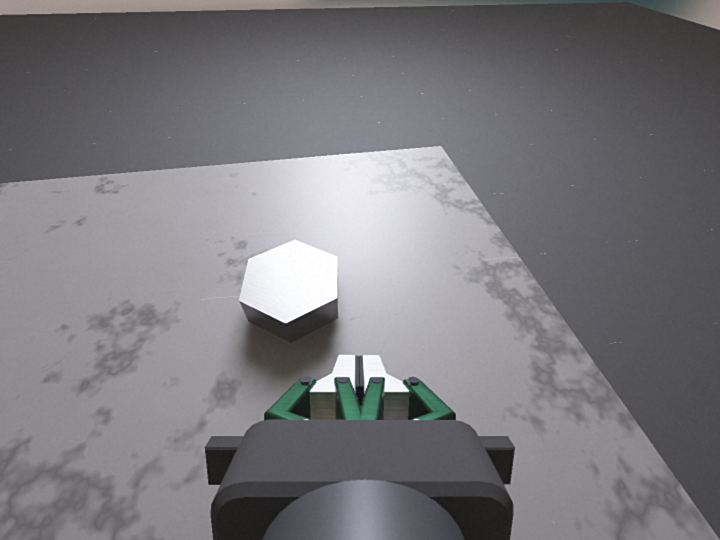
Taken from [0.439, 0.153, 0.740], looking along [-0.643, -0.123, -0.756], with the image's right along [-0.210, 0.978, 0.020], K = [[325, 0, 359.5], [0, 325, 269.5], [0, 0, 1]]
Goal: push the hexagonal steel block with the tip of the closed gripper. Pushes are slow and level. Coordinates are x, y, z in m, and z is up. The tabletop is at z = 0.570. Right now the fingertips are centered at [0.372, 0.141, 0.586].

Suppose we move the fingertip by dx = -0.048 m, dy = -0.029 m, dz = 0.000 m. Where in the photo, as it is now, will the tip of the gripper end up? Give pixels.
[328, 285]

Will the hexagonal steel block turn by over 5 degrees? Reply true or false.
true
